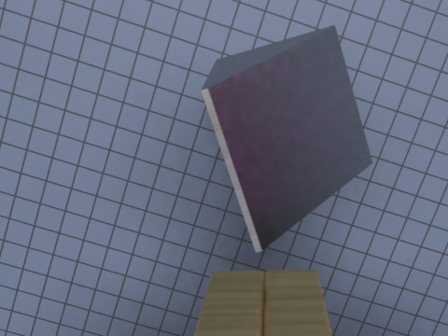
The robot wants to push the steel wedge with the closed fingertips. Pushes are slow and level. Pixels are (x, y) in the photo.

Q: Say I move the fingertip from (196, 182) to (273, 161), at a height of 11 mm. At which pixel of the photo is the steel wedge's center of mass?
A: (279, 129)

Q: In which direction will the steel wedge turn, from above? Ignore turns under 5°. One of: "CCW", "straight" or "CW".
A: CCW
